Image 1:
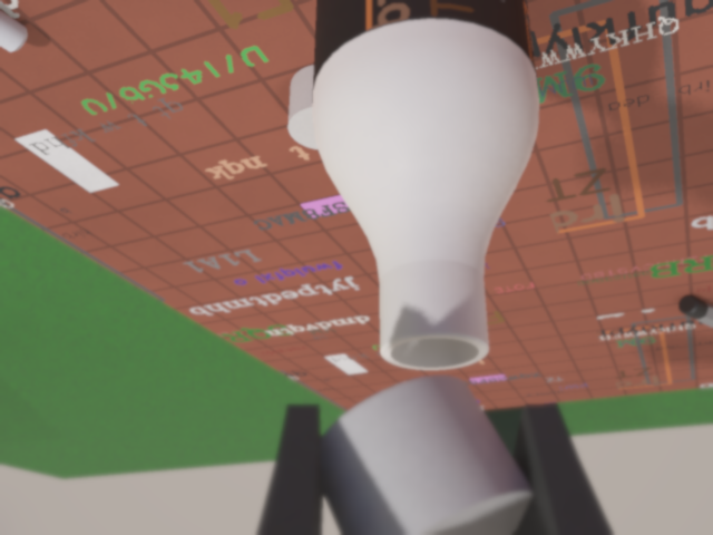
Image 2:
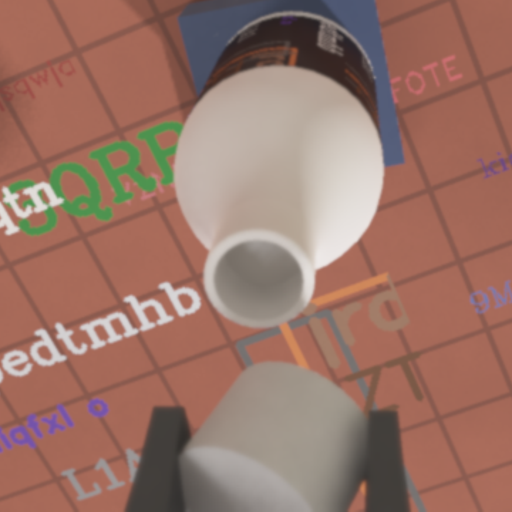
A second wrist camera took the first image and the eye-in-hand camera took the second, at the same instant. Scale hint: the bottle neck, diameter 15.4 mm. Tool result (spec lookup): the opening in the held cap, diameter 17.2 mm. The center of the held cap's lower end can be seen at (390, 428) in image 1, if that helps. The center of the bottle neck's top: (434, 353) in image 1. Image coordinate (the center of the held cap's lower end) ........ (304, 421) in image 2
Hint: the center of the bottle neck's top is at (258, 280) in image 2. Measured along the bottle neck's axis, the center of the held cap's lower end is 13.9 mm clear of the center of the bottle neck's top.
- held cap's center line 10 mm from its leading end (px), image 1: (430, 503)
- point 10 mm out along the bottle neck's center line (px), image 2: (251, 317)
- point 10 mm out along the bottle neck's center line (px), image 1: (437, 423)
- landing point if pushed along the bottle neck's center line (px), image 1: (389, 318)

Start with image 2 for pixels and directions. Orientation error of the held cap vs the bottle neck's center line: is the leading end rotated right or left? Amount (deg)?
right, 23 deg

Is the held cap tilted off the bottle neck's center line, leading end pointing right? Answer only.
yes

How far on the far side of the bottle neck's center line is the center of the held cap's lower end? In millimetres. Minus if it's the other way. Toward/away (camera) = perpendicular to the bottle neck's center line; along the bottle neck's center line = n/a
12

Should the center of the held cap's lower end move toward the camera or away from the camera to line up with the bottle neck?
toward
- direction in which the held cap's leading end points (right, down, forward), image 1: [-0.41, -0.71, 0.58]

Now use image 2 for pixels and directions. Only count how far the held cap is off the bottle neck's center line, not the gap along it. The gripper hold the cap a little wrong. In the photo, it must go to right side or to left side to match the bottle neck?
Left side

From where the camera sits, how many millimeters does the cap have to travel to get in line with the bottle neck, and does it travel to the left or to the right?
8 mm, to the left

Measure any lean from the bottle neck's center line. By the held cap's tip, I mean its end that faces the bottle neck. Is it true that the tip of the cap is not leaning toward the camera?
No
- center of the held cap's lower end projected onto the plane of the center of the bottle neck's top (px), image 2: (308, 362)

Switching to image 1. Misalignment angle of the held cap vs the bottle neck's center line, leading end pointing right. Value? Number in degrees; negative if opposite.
-25

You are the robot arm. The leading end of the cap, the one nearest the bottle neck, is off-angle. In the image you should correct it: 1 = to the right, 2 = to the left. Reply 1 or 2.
1
